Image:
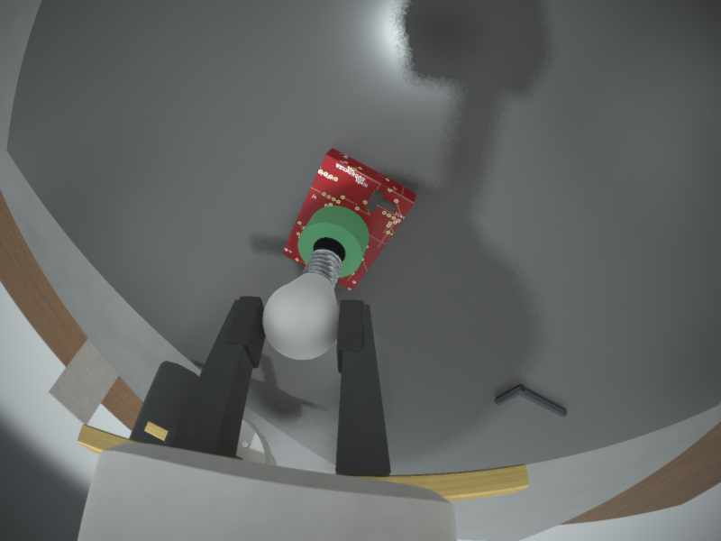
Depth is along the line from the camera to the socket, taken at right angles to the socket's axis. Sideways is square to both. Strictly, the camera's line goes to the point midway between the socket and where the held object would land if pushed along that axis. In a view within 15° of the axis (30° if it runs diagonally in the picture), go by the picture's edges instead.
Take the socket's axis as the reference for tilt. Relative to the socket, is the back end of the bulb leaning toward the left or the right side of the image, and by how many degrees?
Toward the right side, 3 degrees
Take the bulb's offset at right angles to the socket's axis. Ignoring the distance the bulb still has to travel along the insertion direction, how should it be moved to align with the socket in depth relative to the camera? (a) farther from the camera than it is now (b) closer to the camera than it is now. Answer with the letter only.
a
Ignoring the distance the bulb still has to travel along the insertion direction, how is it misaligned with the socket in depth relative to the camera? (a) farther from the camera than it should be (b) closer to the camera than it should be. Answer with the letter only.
b
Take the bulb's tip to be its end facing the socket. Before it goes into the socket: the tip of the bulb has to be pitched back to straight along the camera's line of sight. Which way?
Away from the lens
